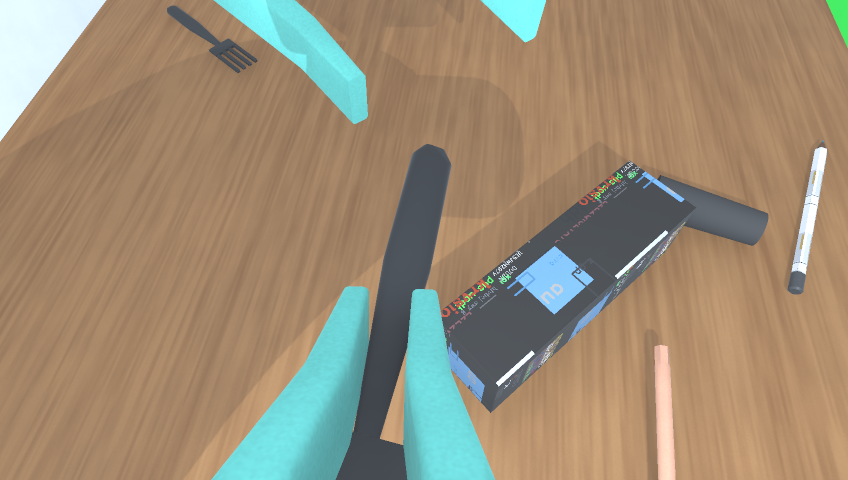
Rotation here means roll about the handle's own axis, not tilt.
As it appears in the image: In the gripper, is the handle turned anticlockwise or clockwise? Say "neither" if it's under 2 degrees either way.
clockwise
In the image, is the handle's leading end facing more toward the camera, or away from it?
away
